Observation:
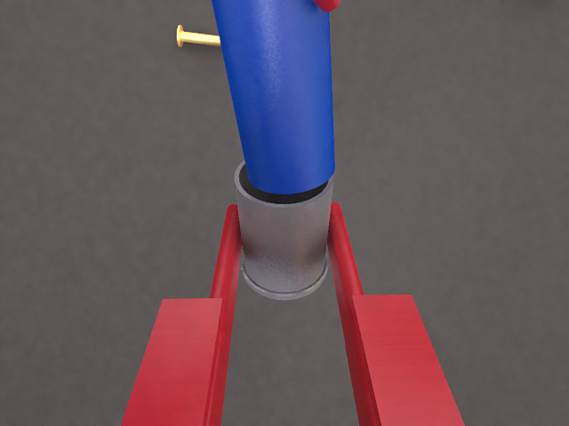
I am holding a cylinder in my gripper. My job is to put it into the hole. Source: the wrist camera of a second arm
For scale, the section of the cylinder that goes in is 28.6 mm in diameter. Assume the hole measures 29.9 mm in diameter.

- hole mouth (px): [283, 174]
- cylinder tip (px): [291, 169]
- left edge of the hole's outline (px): [239, 174]
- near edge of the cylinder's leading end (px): [291, 193]
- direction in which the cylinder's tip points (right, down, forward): [0.12, 0.78, 0.61]
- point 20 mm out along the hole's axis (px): [283, 119]
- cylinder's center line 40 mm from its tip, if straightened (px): [292, 40]
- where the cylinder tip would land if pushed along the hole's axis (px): [291, 174]
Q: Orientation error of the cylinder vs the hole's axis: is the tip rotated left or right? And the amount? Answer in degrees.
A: right, 6.4°
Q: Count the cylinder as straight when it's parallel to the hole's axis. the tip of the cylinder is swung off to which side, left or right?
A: right
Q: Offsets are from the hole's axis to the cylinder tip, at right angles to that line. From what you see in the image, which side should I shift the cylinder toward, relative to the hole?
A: The left
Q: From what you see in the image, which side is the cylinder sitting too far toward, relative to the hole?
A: The right
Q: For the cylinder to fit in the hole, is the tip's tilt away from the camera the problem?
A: No
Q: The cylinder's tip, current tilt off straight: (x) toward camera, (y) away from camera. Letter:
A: x
